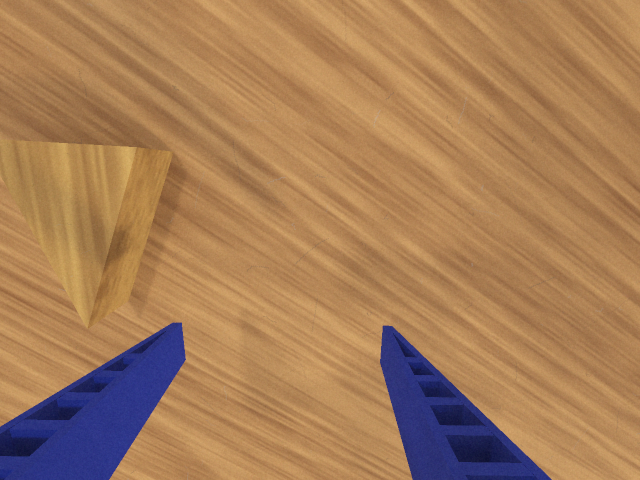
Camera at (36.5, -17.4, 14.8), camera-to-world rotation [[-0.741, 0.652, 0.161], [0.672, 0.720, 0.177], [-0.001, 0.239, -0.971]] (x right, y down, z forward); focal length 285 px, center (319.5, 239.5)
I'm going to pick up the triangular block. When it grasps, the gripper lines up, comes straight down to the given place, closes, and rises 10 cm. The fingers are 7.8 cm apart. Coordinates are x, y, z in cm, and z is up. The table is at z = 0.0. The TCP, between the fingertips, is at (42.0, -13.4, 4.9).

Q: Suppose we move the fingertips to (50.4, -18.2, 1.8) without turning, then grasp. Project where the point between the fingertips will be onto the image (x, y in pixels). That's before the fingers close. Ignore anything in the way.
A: (110, 343)

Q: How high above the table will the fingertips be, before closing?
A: 1.8 cm

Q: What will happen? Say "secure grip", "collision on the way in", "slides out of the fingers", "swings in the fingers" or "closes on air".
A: closes on air

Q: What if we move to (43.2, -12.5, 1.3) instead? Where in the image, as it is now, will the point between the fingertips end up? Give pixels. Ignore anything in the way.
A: (288, 328)

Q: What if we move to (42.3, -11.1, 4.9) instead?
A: (317, 383)
